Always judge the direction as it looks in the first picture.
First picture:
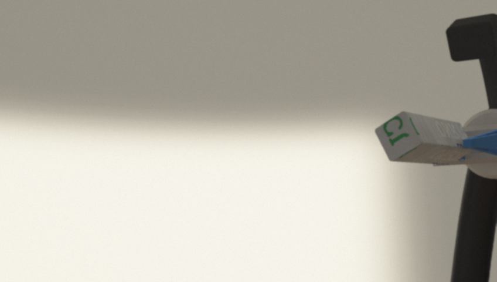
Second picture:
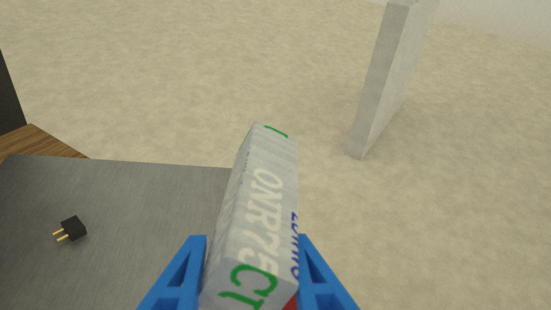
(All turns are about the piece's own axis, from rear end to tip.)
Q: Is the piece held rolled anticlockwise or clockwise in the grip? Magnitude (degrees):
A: anticlockwise, 25°
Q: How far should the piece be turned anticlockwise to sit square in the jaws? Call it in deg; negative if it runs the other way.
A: -25
